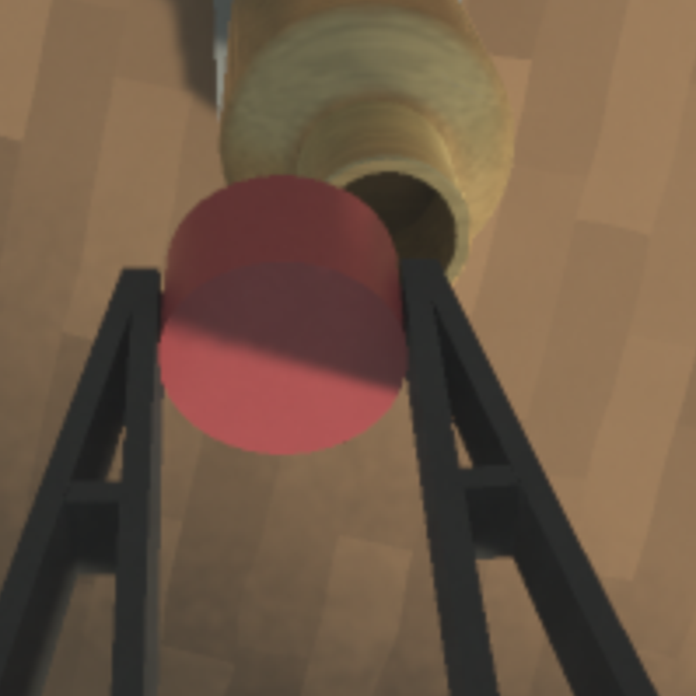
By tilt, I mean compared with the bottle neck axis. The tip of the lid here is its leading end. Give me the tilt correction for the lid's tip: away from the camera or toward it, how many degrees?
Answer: Away from the camera, 14°
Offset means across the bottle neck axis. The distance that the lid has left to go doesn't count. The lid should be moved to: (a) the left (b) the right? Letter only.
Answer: b
